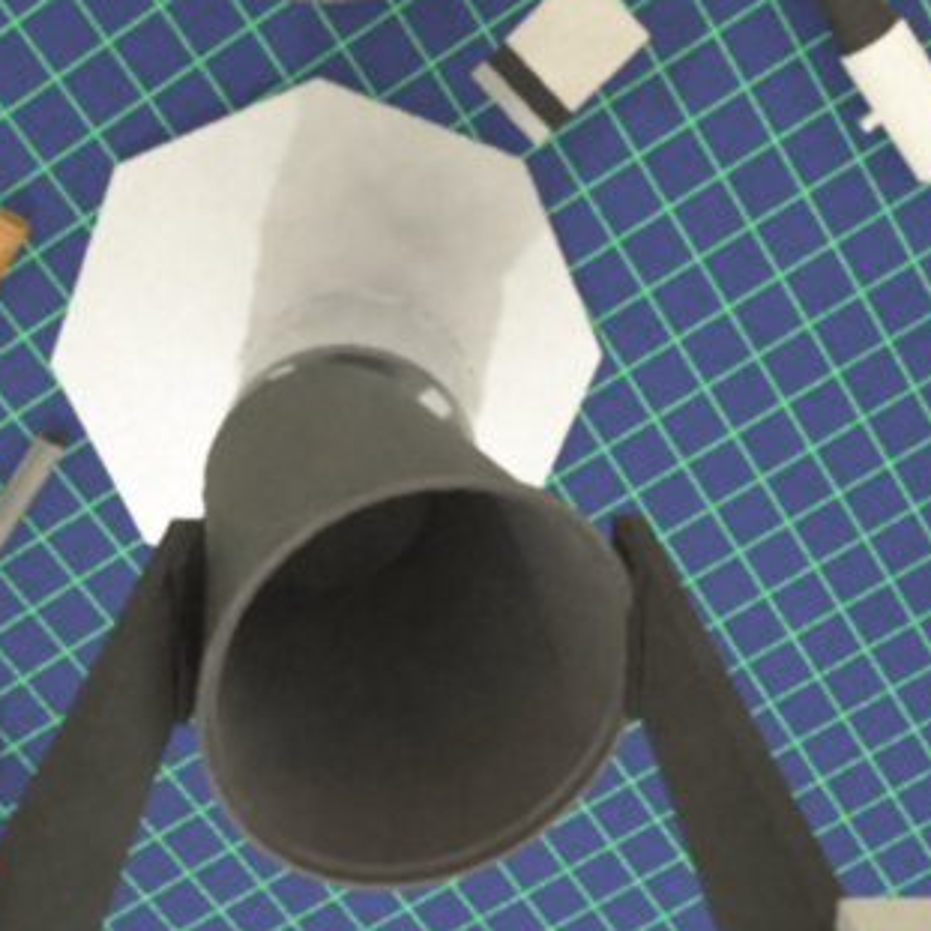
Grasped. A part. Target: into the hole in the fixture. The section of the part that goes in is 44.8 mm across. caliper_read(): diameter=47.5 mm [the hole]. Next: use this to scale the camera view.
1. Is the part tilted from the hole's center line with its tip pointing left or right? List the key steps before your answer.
Tip at (324, 480)
50 mm back along its center line: (390, 609)
If it were straight, that would be at (299, 613)
The difference has a component of 88.8 px right
At about 6.98 px/mm, that's 88.8 / 6.98 = 12.7 mm
Its rear end leans asin(12.7 / 50) = 15° that way, so its tip points left
So: left
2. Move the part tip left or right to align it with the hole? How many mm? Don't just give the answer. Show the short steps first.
Tip at (324, 480), hole at (346, 473)
Gap along the axis ≈ 7.0 mm
Pushed straight in, it lands at (327, 466)
Its miss has a component of 19.8 px left
Scale that way ≈ 5.27 px/mm
Offset = 19.8 / 5.27 = 3.8 mm
So: right, 3.8 mm
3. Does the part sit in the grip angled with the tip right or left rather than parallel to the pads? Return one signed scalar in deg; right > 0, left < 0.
-15
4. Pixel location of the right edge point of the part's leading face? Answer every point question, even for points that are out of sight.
(439, 487)
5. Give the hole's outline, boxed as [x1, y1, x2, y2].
[221, 354, 469, 585]
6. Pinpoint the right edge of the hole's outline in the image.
(468, 492)
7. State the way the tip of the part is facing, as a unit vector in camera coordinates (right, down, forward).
[-0.29, -0.26, 0.92]
